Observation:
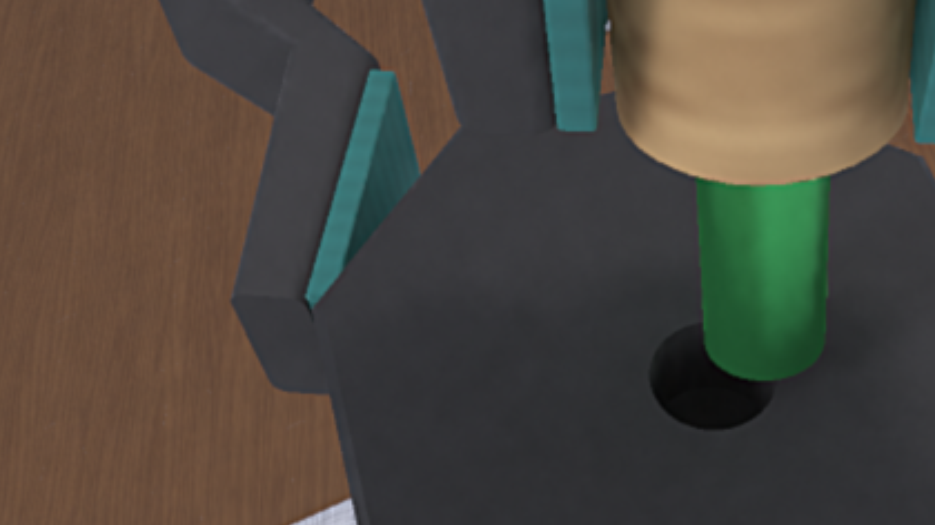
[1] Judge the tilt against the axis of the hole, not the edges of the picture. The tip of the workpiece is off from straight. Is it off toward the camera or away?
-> toward
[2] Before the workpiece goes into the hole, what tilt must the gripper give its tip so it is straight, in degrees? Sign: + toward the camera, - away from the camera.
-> -13°
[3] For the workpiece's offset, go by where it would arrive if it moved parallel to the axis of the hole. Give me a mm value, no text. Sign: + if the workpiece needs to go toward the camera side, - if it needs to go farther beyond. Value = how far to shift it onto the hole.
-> 2.7
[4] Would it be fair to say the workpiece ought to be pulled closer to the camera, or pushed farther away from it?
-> pulled
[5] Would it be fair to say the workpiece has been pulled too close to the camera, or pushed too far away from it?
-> pushed
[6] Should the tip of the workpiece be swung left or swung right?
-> It should be swung left.
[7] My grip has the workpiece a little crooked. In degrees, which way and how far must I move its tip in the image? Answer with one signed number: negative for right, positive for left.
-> 4°
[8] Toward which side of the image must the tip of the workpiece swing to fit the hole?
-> Left
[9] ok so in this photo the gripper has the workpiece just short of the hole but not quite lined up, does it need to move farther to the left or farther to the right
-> farther to the left
